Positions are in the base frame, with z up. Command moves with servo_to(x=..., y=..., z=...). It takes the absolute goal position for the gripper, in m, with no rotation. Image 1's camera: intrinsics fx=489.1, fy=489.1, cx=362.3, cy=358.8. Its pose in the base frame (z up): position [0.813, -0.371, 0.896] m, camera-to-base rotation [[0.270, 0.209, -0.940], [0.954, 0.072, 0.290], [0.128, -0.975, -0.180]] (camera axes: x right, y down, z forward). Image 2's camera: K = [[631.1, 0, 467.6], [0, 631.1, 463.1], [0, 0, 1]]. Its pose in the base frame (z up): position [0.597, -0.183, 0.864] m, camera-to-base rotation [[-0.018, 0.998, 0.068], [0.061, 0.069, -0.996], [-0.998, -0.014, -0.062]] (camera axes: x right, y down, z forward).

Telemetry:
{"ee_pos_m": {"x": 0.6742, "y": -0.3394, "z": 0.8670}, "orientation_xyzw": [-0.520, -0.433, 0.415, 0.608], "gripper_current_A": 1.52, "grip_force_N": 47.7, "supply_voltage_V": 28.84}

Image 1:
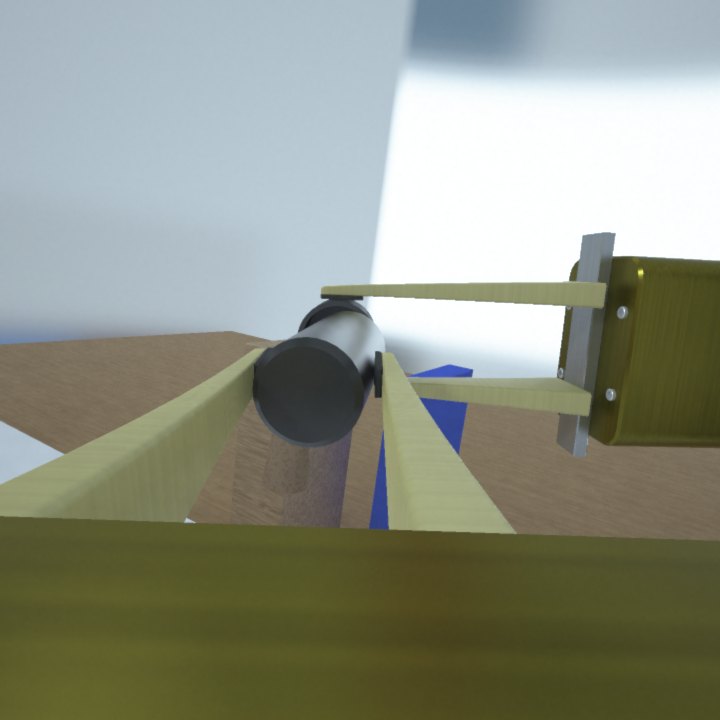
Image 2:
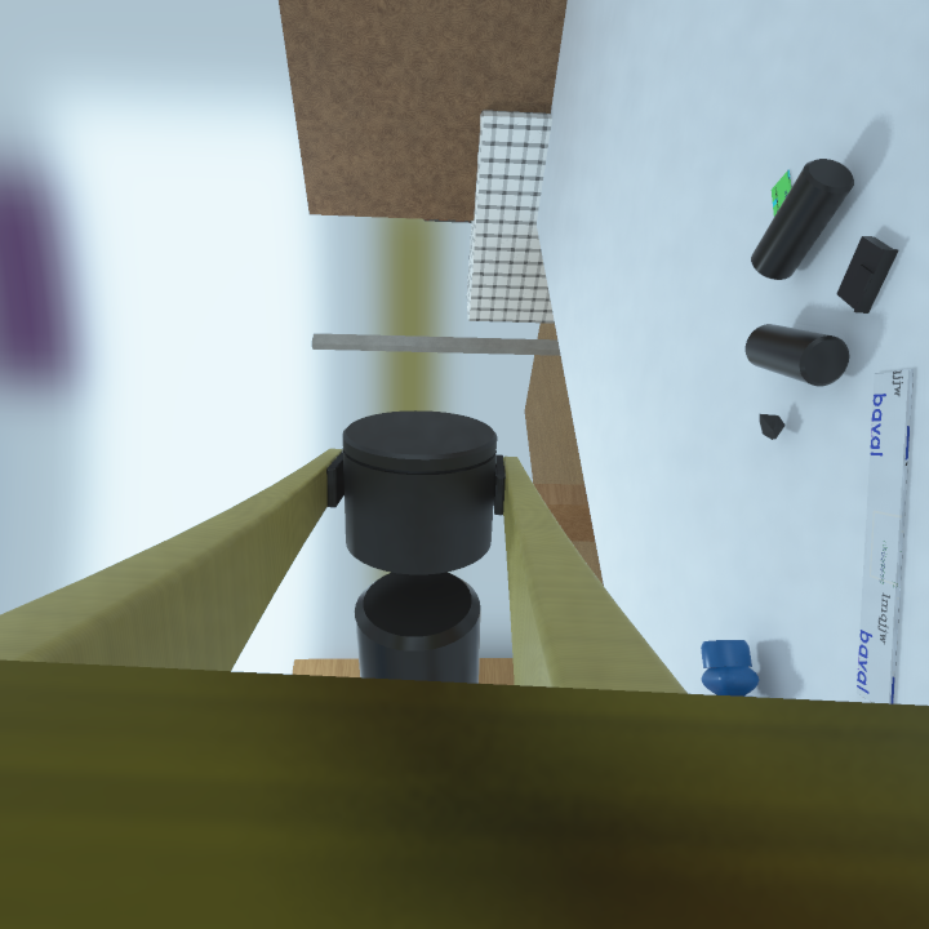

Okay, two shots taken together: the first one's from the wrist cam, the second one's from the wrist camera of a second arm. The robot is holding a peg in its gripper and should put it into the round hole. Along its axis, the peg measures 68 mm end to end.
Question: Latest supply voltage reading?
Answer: 28.84 V

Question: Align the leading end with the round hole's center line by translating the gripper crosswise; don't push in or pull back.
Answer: servo_to(x=0.6727, y=-0.3444, z=0.8669)
